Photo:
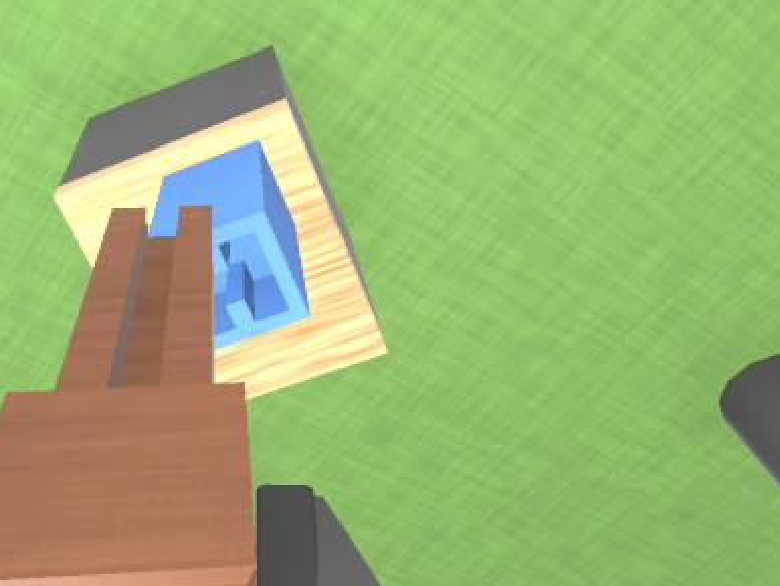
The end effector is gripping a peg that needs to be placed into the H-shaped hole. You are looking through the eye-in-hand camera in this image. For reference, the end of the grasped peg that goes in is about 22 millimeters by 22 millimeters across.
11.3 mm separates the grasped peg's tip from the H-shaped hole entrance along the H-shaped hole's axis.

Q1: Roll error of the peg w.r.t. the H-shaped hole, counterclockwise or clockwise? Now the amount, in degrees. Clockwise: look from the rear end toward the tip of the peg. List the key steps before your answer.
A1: Across its tip, its midline runs from [115, 252] to [213, 249]
Matched to the H-shaped hole, that would run from [120, 268] to [209, 233]
So it's rolled about 22° clockwise
=> clockwise, 22°
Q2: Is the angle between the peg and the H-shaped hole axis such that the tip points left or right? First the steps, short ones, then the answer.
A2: Tip at [164, 250]
50 mm back along its center line: [141, 418]
If it were straight, that would be at [129, 422]
The difference has a component of 11.9 px right
At about 6.55 px/mm, that's 11.9 / 6.55 = 1.8 mm
Its rear end leans asin(1.8 / 50) = 2° that way, so its tip points left
=> left
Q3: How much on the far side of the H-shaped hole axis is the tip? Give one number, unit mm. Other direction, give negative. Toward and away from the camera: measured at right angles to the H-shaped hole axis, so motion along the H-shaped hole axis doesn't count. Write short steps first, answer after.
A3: Tip at [164, 250], H-shaped hole at [227, 287]
Gap along the axis ≈ 11.3 mm
Pushed straight in, it lands at [169, 226]
Its miss has a component of 55.7 px closer to the camera
Scale that way ≈ 3.54 px/mm
Offset = 55.7 / 3.54 = 15.7 mm
=> -15.7
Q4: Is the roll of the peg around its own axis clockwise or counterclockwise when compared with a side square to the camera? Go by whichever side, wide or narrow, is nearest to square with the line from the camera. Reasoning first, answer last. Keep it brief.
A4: Across its tip, its midline runs from [115, 252] to [213, 249]
Square to the camera, that would run from [116, 245] to [212, 256]
So it's rolled about 9° counterclockwise
=> counterclockwise
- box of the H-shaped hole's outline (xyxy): [168, 233, 286, 339]
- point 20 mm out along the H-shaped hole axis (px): [226, 340]
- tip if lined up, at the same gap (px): [226, 315]
